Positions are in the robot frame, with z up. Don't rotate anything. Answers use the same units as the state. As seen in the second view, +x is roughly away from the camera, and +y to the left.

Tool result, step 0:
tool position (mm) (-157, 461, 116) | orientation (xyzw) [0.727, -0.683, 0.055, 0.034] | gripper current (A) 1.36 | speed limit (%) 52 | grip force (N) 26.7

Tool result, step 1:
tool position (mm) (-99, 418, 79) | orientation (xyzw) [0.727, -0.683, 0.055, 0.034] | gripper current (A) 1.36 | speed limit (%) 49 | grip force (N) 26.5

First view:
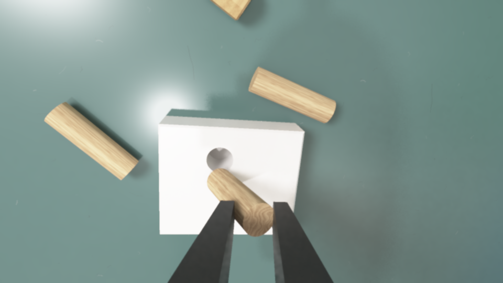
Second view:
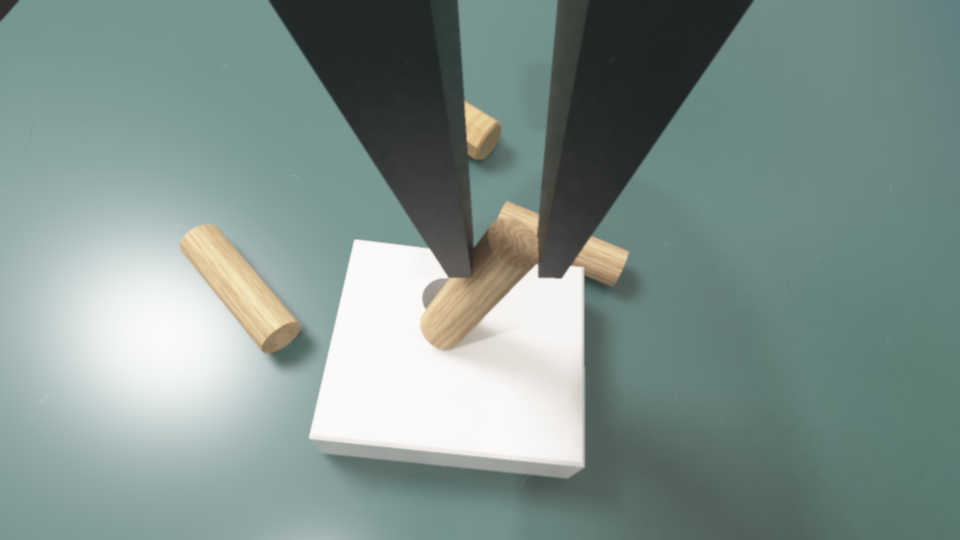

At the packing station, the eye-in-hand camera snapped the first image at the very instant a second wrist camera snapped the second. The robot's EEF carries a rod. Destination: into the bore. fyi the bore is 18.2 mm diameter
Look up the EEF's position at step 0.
(-157, 461, 116)
